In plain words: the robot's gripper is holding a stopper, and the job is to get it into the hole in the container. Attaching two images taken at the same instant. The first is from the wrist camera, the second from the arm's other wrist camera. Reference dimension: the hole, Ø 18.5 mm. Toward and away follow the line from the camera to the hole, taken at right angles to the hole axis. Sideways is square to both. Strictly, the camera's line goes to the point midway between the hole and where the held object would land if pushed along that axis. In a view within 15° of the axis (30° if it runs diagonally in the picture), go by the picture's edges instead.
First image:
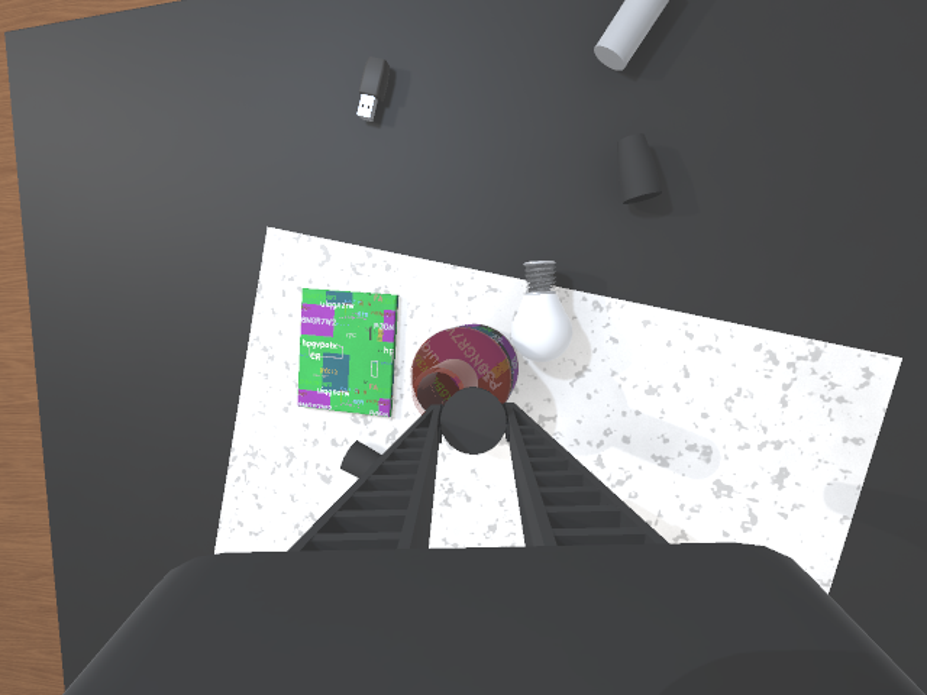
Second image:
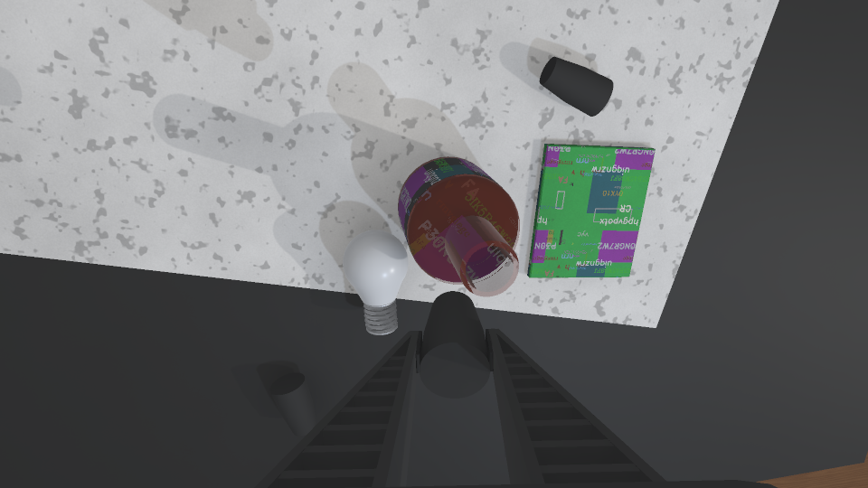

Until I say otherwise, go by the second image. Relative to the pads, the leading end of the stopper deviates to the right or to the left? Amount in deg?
0 degrees
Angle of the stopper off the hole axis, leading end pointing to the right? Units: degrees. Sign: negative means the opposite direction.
12
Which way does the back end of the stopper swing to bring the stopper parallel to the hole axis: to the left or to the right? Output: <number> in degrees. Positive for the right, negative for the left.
12
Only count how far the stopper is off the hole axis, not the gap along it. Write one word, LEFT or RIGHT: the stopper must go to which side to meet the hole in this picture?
RIGHT
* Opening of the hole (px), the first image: (438, 394)
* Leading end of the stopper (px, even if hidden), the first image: (472, 409)
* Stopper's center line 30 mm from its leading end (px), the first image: (473, 421)
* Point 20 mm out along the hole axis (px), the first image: (425, 404)
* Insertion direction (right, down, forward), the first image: [0.20, -0.07, 0.98]
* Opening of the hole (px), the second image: (489, 269)
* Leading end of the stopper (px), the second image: (453, 309)
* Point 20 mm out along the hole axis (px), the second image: (504, 291)
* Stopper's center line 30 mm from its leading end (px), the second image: (454, 370)
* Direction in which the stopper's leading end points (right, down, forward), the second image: [0.00, -0.46, 0.89]
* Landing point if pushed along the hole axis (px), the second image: (437, 274)
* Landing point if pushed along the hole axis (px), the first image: (485, 394)
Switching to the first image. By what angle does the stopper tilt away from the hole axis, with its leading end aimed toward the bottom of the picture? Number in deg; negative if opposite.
6
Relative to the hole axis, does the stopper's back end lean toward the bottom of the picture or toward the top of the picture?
Up
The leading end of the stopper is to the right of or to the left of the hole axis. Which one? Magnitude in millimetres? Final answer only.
Right, 19.6 mm
